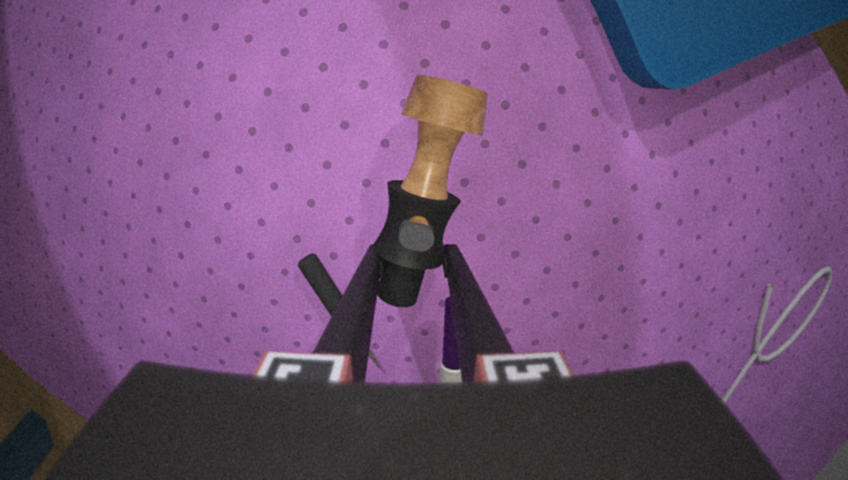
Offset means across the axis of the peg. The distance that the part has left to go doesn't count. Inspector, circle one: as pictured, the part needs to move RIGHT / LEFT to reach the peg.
Right
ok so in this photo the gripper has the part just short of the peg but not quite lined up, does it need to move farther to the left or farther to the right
farther to the right
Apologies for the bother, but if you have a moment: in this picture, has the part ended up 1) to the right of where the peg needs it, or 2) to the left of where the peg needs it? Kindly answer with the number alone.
2
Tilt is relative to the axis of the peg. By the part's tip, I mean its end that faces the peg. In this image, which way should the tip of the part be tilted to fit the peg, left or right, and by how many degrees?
Right, 14 degrees
